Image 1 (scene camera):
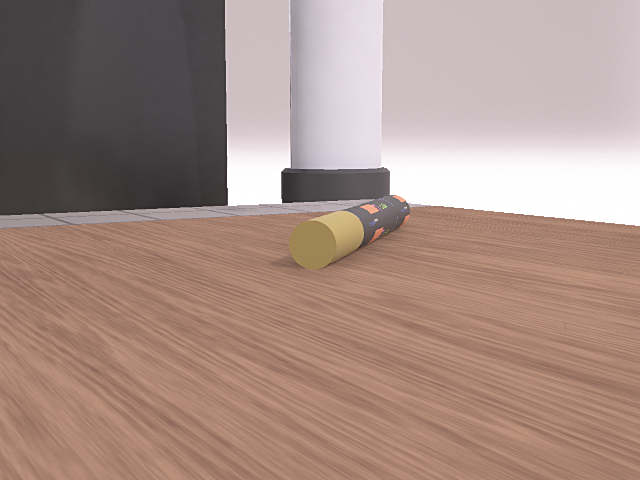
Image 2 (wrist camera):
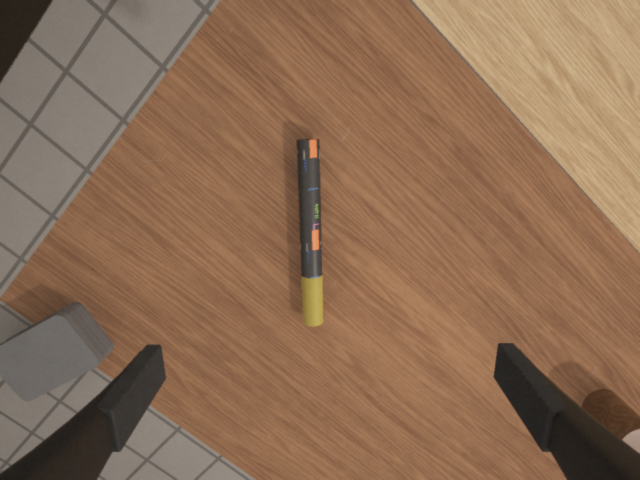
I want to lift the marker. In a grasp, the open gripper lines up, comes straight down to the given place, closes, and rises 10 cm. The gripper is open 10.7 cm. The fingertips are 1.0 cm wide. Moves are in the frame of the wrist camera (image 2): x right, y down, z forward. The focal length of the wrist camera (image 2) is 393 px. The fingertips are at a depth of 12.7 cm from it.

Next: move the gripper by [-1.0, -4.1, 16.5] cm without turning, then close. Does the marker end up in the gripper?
Yes.

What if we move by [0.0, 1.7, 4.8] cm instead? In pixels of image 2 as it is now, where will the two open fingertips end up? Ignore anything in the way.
[206, 366] and [447, 365]

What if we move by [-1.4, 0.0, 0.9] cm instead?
[134, 353] and [442, 352]
